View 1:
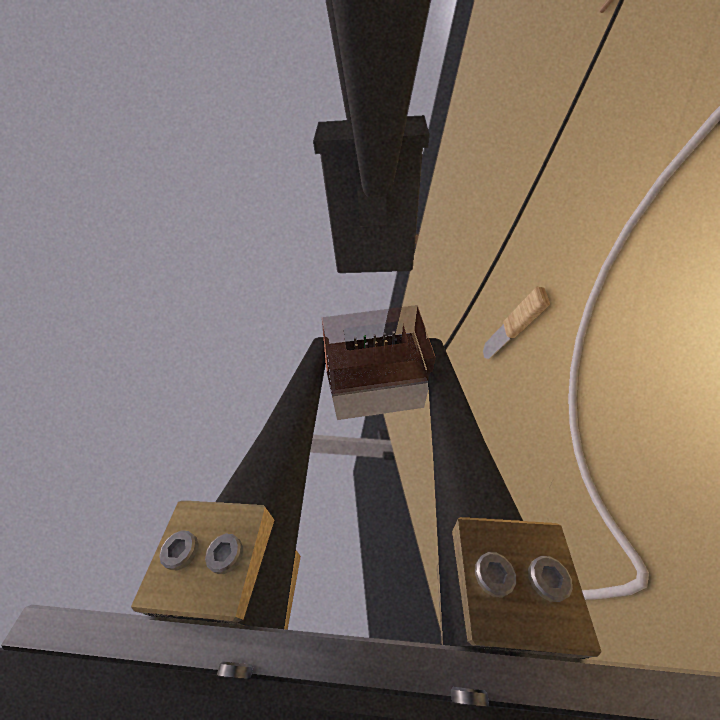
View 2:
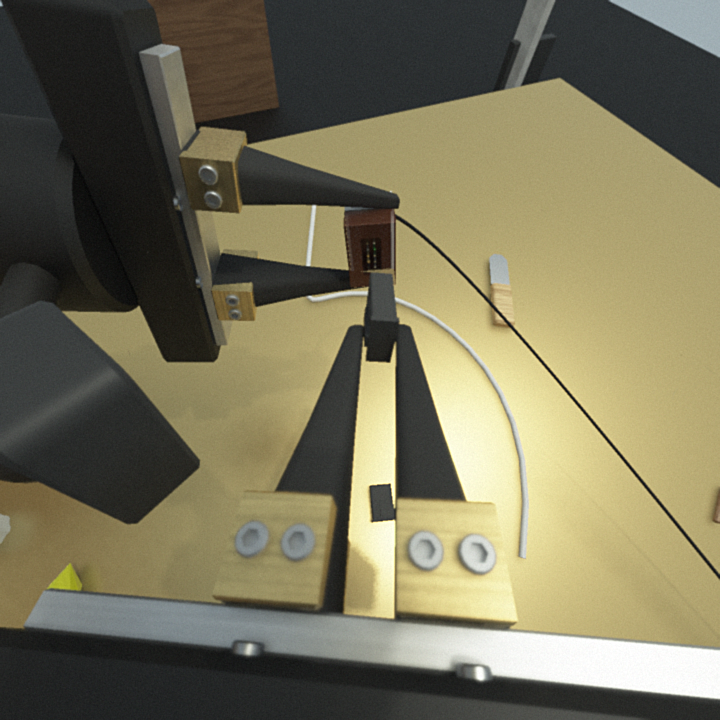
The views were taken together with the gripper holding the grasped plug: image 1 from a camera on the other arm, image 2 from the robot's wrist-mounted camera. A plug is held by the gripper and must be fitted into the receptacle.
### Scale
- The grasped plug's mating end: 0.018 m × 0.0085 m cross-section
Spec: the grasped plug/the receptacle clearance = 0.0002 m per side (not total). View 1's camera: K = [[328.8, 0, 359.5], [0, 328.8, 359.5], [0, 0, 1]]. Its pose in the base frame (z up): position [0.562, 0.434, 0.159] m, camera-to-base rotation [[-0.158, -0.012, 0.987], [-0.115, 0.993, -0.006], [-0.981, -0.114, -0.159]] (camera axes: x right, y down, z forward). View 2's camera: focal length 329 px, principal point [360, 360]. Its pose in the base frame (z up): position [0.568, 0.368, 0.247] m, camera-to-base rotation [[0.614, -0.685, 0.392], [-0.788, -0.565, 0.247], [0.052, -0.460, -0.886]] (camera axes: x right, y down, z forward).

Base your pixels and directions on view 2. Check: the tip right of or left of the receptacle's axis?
right

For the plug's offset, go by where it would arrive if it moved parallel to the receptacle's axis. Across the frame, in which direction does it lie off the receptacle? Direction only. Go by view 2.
right

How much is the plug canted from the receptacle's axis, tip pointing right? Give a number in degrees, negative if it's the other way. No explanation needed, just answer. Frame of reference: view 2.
0

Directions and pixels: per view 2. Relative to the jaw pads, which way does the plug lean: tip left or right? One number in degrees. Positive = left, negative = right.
4

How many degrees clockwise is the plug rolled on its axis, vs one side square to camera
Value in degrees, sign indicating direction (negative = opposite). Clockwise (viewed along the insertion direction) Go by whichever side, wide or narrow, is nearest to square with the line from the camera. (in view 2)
10

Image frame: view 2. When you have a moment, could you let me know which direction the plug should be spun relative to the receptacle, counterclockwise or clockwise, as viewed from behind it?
Counterclockwise

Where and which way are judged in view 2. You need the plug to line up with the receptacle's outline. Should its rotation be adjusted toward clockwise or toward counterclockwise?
It should be adjusted toward counterclockwise.

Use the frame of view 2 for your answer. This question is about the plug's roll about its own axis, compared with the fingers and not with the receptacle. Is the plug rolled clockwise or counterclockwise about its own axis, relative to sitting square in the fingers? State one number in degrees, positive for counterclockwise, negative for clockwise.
-9
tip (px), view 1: [374, 261]
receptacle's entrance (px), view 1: [375, 335]
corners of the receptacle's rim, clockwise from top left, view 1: [343, 328], [402, 320], [408, 342], [346, 350]
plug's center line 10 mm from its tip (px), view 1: [373, 223]
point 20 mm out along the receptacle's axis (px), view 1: [374, 282]
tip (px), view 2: [378, 292]
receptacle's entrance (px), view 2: [371, 257]
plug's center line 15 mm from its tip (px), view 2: [379, 317]
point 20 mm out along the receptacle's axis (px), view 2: [372, 284]
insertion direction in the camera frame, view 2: [0.00, -0.75, 0.66]
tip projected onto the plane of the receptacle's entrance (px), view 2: [376, 258]
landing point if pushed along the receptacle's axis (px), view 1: [375, 329]

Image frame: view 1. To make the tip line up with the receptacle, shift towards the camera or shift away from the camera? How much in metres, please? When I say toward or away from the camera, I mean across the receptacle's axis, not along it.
0.0022 m towards

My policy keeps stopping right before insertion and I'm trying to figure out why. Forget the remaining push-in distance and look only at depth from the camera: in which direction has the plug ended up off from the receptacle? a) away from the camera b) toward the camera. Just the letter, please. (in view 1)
a
